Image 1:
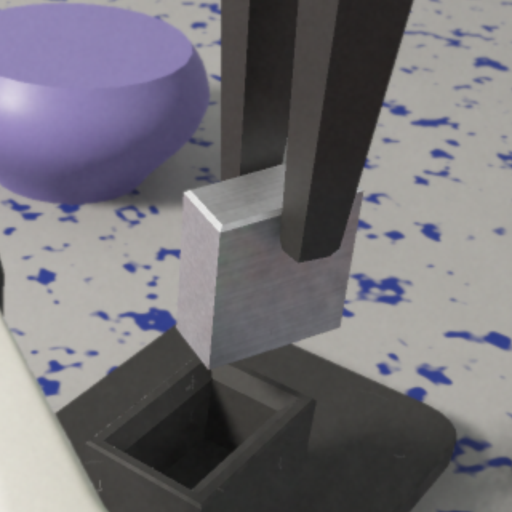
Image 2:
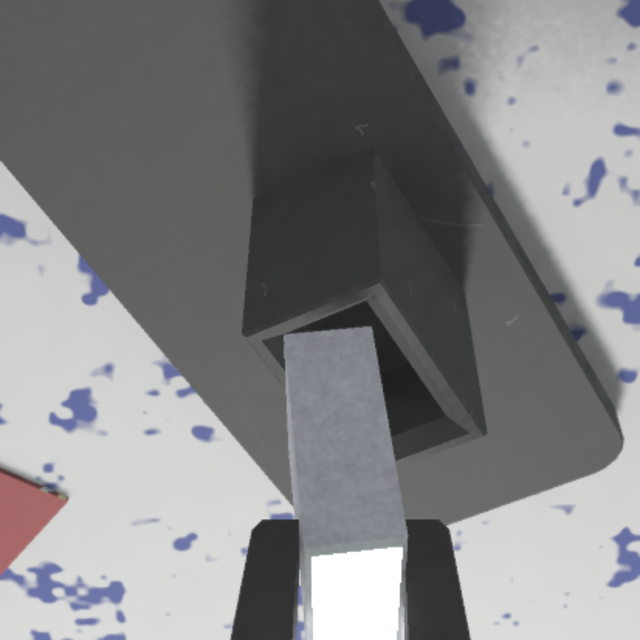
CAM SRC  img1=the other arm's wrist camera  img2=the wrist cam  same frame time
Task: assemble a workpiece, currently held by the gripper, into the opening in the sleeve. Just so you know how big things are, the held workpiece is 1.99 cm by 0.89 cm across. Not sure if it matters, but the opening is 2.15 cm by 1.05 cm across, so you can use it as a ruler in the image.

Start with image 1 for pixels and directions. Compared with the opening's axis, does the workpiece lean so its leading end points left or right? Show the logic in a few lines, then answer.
Leading end at (257, 330)
20 mm back along its center line: (270, 213)
If it were straight, that would be at (277, 201)
The difference has a component of 5.6 px left
At about 8.17 px/mm, that's 5.6 / 8.17 = 0.7 mm
Its rear end leans asin(0.7 / 20) = 2° that way, so its leading end points right
So: Right
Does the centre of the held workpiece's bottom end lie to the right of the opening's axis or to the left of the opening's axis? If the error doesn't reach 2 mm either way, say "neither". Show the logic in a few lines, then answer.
Leading end at (257, 330), opening at (204, 419)
Gap along the axis ≈ 9.0 mm
Pushed straight in, it lands at (248, 383)
Its miss has a component of 39.1 px right
Scale that way ≈ 7.53 px/mm
Offset = 39.1 / 7.53 = 5.2 mm
So: Right
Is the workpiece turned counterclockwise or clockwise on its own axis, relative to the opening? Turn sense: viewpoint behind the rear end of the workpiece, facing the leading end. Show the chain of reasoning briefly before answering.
Across its leading end, its midline runs from (195, 350) to (317, 311)
Matched to the opening, that would run from (219, 368) to (293, 294)
So it's rolled about 28° clockwise
So: Clockwise
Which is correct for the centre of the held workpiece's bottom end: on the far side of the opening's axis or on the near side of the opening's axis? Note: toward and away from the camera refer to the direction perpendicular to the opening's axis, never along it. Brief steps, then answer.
Image 1: leading end at (257, 330), opening at (204, 419)
Image 2: leading end at (327, 387), opening at (369, 388)
Let g be the gap along the axis, d the offset away from image 1's camera, and s the offset to the right in image 1
s ≈ 5.2 mm
In image 1 it looks 13.0 mm out along the axis: 0.78 g + 0.62 d - 0.01 s = 13.0
In image 2 it looks -0.3 mm out along the axis: 0.73 g - 0.42 d - 0.54 s = -0.3
Solving: g = 9.0 mm, d = 9.7 mm
So: Far side
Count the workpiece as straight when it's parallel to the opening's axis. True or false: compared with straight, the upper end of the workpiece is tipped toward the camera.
True
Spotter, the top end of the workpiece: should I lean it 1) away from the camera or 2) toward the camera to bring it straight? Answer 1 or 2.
1
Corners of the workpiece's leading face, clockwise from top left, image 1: (181, 332), (301, 294), (333, 329), (210, 369)
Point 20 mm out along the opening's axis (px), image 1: (221, 294)
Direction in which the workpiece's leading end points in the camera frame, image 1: [0.07, 0.79, 0.61]
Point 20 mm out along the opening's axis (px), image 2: (376, 536)
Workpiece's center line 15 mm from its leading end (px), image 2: (344, 516)
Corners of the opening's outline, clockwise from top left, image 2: (285, 345), (367, 312), (448, 428), (370, 457)
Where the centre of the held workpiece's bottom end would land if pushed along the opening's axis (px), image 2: (327, 327)
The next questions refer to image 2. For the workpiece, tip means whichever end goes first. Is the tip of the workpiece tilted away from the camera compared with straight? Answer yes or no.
no
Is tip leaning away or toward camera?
toward
